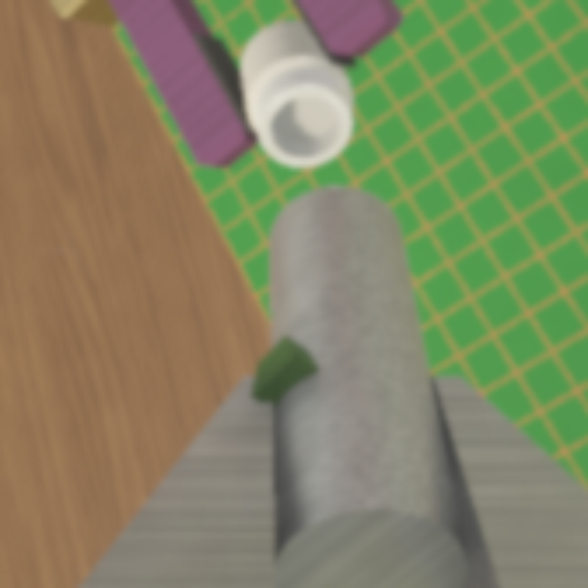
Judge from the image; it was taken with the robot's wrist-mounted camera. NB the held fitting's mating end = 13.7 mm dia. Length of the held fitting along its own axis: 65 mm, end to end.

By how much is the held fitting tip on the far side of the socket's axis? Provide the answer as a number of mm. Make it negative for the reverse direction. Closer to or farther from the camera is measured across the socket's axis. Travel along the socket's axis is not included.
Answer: -4
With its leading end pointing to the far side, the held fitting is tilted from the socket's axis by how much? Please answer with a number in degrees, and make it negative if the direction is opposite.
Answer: 1
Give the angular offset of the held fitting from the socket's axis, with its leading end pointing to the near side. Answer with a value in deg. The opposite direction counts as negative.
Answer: -1
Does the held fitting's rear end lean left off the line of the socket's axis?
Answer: yes
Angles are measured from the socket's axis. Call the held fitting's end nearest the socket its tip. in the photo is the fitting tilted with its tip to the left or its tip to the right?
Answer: right
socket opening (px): (306, 127)
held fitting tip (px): (333, 217)
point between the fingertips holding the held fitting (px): (350, 395)
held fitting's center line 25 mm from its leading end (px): (344, 322)
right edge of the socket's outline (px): (341, 118)
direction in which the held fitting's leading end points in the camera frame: [0.00, -0.47, 0.88]
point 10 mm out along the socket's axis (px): (312, 155)
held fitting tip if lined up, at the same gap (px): (333, 237)
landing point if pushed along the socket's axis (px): (306, 110)
